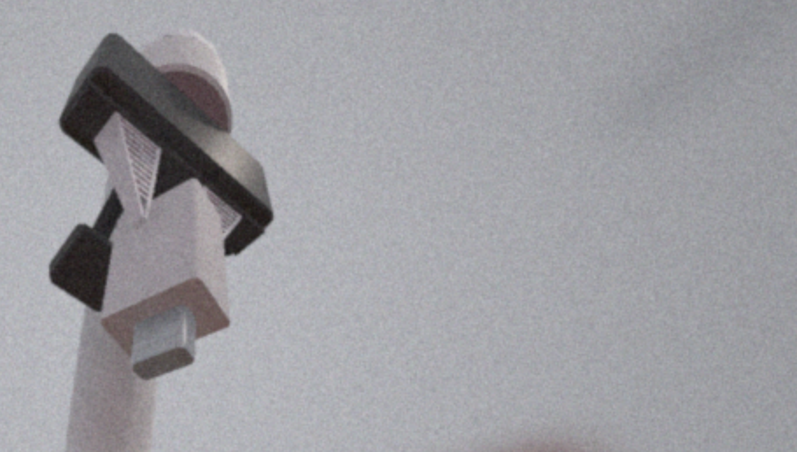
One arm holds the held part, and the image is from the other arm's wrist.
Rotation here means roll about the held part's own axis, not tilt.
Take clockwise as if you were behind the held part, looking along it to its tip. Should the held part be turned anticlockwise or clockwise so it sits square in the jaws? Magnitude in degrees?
clockwise, 18 degrees
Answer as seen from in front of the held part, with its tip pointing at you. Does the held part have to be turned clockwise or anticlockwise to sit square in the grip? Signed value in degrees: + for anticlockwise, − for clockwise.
+18
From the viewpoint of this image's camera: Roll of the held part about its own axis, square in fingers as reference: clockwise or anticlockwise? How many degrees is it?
clockwise, 18 degrees
